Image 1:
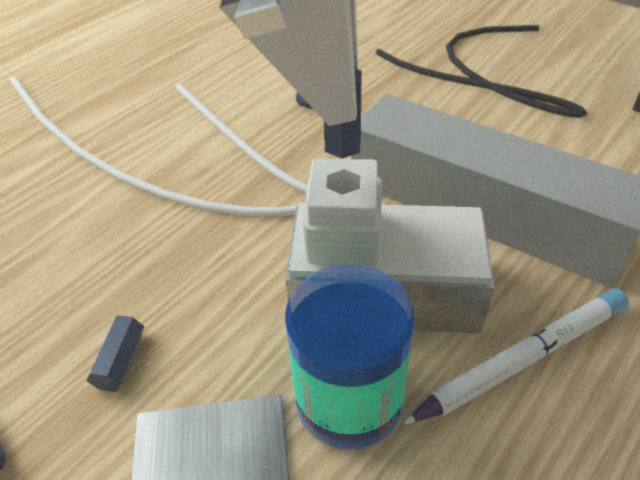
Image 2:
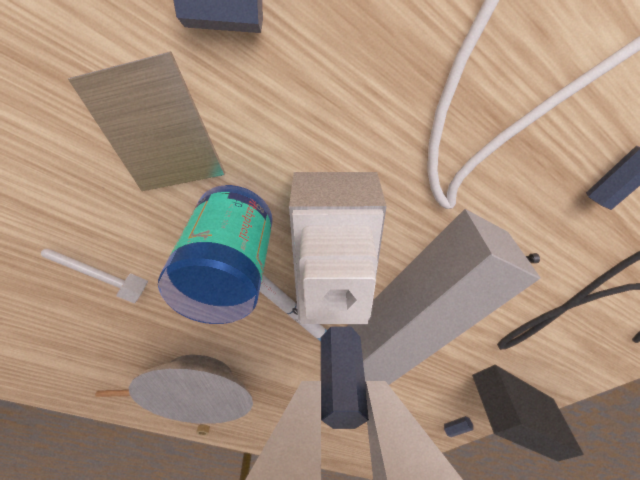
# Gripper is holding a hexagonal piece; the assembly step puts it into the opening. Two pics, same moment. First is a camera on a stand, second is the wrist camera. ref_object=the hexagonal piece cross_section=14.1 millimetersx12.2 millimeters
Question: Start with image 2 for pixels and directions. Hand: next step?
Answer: It's lined up and straight, so push it straight in.
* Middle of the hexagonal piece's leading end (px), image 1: (342, 146)
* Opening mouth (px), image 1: (343, 181)
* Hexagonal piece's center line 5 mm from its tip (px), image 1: (342, 135)
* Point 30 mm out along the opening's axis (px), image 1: (342, 113)
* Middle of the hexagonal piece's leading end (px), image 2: (340, 336)
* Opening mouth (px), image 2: (338, 300)
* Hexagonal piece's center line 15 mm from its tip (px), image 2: (342, 377)
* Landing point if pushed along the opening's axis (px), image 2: (338, 300)
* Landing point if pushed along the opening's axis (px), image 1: (343, 181)
